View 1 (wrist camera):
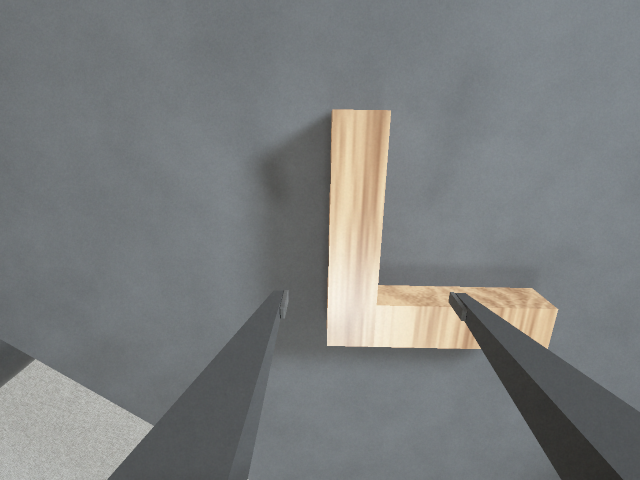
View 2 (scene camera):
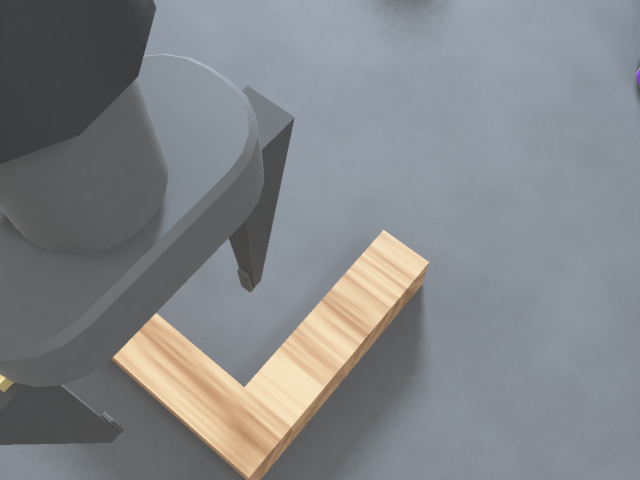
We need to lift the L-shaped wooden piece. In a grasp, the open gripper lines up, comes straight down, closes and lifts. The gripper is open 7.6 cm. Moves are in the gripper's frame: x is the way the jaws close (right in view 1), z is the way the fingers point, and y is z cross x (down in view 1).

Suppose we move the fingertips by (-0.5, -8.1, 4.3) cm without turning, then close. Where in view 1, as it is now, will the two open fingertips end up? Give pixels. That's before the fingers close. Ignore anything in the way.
(284, 117) and (430, 118)

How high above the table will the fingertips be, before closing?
1.2 cm

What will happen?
It's held firmly, and lifts cleanly.

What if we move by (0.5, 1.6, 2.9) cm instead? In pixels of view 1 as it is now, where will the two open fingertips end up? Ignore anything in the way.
(302, 295) and (436, 297)

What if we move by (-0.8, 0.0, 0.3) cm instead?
(272, 292) and (429, 294)

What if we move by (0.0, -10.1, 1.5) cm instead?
(286, 65) and (466, 65)

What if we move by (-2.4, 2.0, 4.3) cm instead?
(257, 289) and (381, 291)
